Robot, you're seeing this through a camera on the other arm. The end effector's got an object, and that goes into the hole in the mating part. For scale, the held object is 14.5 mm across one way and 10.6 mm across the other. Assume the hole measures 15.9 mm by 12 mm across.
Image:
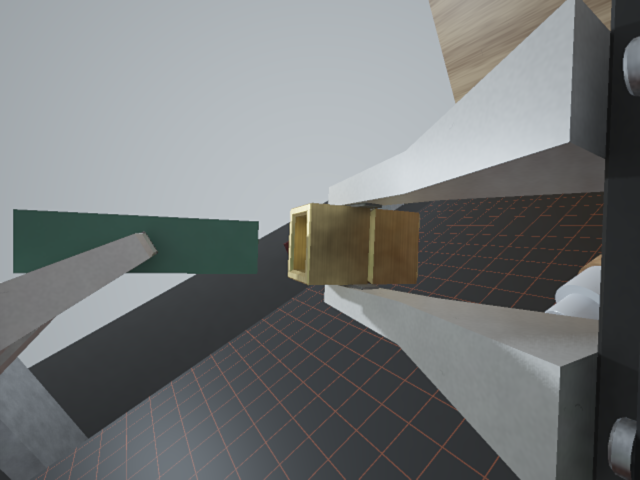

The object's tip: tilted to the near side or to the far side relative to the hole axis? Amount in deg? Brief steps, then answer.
If it were straight, the object would be seen about 79° from end-on
It's seen about 85° from end-on
Its rear end leans 85 - 79 = 6° to the far side, so its tip points to the near side
=> 6° to the near side
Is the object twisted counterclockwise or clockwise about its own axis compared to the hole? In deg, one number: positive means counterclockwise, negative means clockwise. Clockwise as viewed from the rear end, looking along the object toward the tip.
-2
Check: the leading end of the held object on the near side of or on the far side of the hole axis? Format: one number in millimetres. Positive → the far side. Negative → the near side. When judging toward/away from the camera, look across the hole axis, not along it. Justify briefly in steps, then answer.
Tip at [256, 246], hole at [298, 243]
Gap along the axis ≈ 10.4 mm
Pushed straight in, it lands at [290, 247]
Its miss has a component of 7.3 px to the far side
Scale that way ≈ 1.05 px/mm
Offset = 7.3 / 1.05 = 7.0 mm
=> 7.0
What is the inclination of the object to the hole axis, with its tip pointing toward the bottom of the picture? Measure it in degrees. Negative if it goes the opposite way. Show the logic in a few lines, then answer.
Tip at [256, 246]
50 mm back along its center line: [49, 240]
If it were straight, that would be at [38, 238]
The difference has a component of 1.8 px toward the bottom of the picture
At about 4.21 px/mm, that's 1.8 / 4.21 = 0.4 mm
Its rear end leans asin(0.4 / 50) = 0° that way
=> 0
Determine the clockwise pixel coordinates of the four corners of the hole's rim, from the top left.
[292, 216], [306, 213], [304, 273], [290, 269]
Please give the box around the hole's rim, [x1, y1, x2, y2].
[290, 213, 306, 273]
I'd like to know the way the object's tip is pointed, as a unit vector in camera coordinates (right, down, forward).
[0.96, 0.03, 0.29]
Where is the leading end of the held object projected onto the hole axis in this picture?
[261, 241]
